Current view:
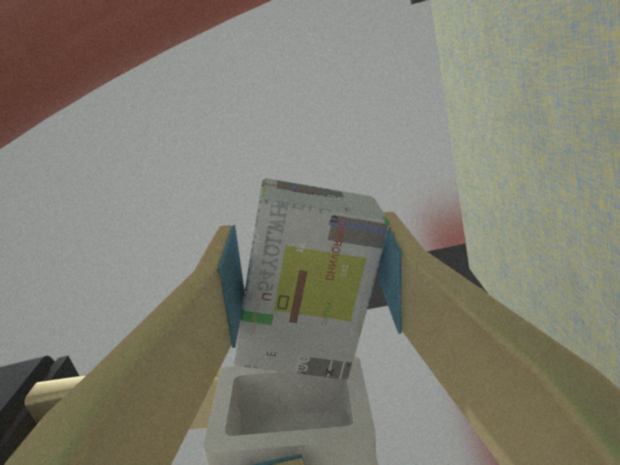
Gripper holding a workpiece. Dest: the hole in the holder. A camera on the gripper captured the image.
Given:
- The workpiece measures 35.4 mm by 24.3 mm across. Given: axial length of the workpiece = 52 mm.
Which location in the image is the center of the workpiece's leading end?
[291, 350]
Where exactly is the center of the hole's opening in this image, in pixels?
[289, 398]
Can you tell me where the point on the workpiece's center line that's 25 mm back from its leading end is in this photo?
[305, 281]
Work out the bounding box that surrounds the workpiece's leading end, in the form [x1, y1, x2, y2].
[234, 324, 347, 379]
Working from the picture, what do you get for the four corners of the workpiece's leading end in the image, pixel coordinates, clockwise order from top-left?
[241, 324], [338, 337], [347, 379], [234, 366]
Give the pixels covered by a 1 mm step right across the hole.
3.2
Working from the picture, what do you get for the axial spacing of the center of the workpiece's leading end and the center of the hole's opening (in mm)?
10.1
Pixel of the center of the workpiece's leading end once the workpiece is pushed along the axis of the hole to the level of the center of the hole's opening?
[293, 375]
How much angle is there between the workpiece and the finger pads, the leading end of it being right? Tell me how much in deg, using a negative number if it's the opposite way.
-15
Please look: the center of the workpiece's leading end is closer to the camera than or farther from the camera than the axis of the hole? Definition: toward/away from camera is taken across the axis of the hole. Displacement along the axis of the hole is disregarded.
Farther
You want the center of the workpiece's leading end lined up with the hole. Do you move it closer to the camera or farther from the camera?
Closer
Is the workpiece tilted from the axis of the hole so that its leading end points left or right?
Left
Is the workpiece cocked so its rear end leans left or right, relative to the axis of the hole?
Right
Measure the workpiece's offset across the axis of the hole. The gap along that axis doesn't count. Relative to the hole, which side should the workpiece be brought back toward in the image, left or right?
Left
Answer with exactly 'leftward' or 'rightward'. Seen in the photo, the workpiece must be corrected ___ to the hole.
leftward
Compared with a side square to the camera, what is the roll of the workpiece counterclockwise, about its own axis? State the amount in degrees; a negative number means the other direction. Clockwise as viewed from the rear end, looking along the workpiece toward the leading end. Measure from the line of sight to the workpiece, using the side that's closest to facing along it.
8
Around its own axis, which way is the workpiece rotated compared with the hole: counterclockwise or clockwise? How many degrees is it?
1° counterclockwise
